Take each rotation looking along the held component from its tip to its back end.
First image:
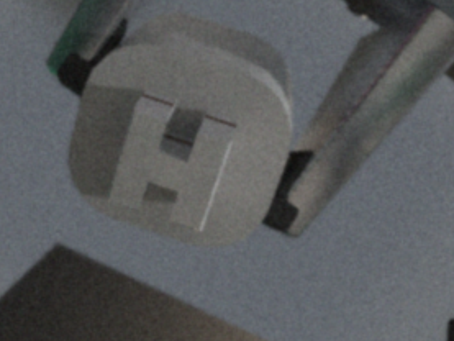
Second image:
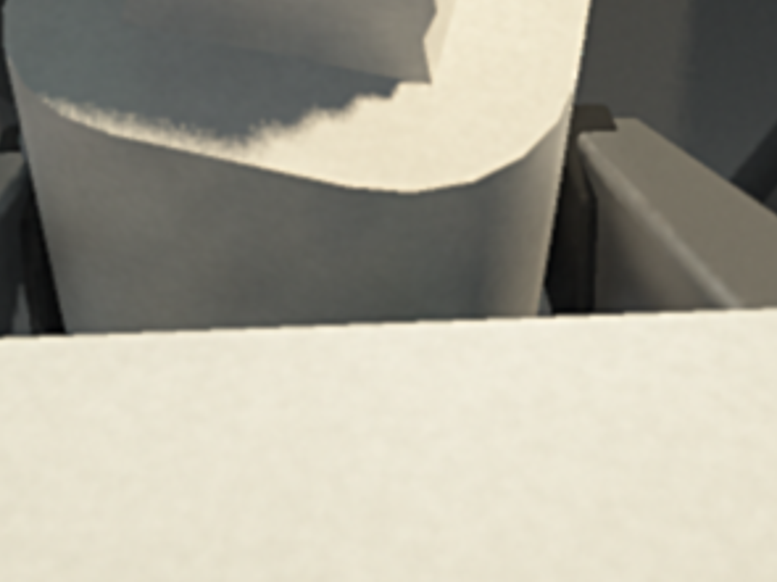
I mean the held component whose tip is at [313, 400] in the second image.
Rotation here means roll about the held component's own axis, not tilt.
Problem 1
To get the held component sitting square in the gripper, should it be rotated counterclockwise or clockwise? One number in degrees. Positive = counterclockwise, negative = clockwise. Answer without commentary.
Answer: -17
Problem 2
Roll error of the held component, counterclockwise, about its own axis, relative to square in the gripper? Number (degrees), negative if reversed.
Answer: 17
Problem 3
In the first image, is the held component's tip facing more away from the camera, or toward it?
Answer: toward
